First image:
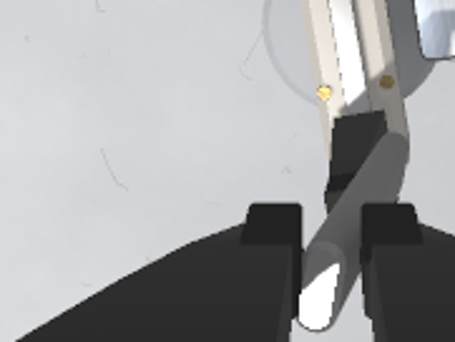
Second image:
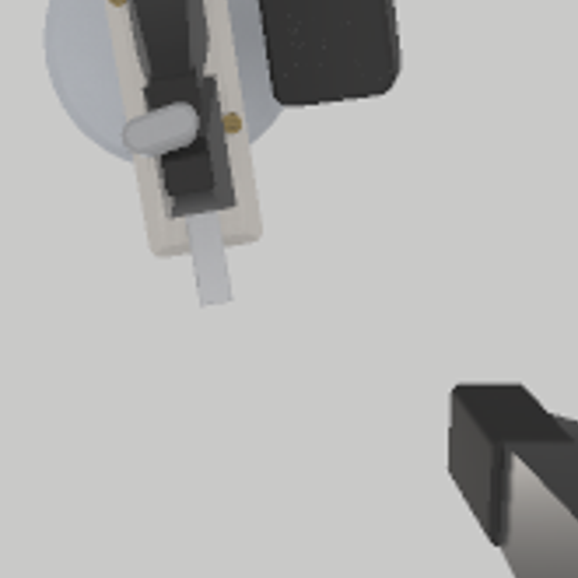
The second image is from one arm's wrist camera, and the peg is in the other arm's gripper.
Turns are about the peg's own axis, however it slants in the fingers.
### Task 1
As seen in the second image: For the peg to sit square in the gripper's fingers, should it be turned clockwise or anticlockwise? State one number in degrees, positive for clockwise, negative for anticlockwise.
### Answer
9.4
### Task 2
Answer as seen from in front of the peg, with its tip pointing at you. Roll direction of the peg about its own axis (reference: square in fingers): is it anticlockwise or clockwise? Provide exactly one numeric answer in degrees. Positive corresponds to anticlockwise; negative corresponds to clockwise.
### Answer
9.4
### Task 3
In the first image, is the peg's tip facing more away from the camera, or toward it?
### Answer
away
